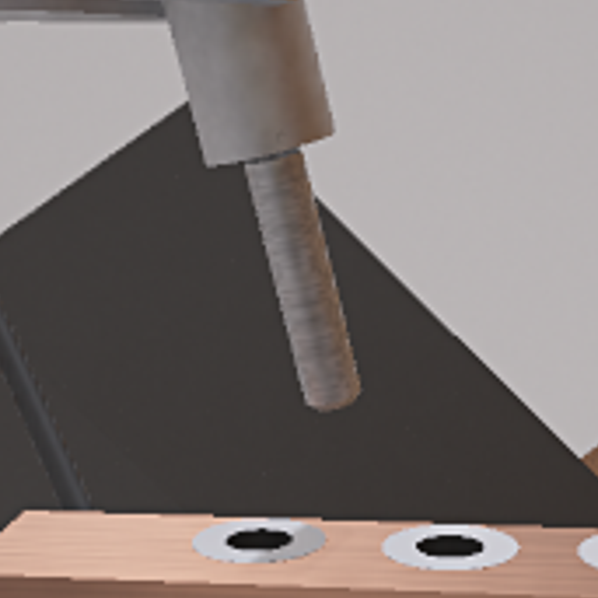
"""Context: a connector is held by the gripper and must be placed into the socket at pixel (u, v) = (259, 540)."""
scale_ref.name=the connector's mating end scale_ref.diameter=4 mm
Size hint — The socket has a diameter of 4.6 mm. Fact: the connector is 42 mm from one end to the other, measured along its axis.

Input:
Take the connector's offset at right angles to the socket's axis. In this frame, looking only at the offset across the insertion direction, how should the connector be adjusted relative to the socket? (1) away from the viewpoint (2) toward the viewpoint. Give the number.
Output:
2

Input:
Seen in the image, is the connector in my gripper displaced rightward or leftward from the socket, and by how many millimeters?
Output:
Rightward, 6 mm

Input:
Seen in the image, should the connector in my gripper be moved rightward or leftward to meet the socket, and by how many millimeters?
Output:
Leftward, 6 mm

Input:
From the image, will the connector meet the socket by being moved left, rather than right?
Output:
Yes

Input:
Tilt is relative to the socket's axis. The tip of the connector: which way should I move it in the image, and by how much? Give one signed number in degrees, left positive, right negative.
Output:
13°

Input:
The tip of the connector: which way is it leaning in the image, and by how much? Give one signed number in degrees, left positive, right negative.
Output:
-13°
